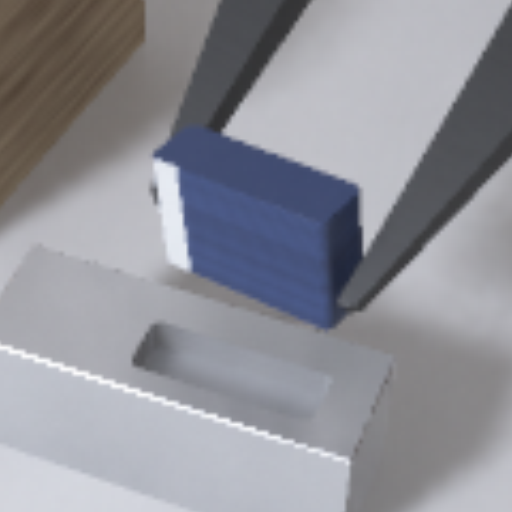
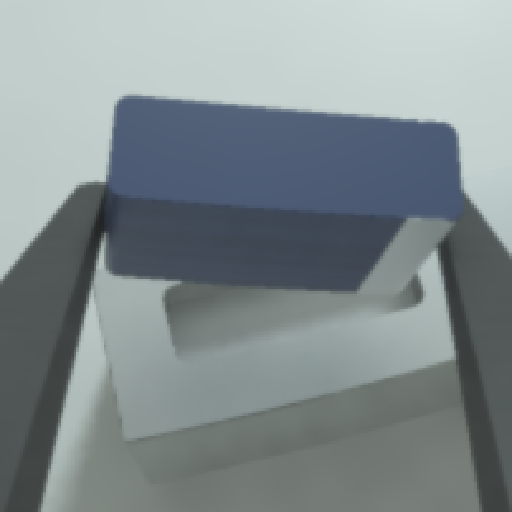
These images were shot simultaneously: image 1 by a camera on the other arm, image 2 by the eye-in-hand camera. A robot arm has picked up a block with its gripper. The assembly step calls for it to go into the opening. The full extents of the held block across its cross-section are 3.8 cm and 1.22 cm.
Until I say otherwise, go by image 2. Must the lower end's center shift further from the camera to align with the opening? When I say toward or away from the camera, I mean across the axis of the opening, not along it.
Yes
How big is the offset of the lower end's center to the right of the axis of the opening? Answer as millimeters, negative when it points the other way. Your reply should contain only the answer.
-5
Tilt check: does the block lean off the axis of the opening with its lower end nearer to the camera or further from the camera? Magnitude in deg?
1.4° further
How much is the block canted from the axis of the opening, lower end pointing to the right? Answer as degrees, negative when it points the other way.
-8.9
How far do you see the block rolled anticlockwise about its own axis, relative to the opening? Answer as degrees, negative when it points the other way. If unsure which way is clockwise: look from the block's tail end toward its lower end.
-15.5
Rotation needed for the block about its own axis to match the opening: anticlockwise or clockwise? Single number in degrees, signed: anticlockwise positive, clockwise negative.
15.5
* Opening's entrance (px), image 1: (230, 370)
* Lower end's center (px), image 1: (264, 276)
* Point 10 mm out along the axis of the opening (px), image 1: (231, 337)
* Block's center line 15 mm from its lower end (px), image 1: (257, 212)
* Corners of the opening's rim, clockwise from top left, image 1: (154, 319), (333, 376), (311, 424), (127, 364)
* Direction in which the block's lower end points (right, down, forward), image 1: [0.10, 0.74, 0.67]
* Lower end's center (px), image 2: (257, 242)
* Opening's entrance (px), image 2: (293, 297)
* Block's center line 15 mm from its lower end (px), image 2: (276, 194)
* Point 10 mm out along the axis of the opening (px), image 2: (295, 273)
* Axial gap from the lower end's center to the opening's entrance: 28 mm
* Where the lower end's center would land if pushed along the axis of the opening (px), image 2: (260, 315)
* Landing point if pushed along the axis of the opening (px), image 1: (259, 373)
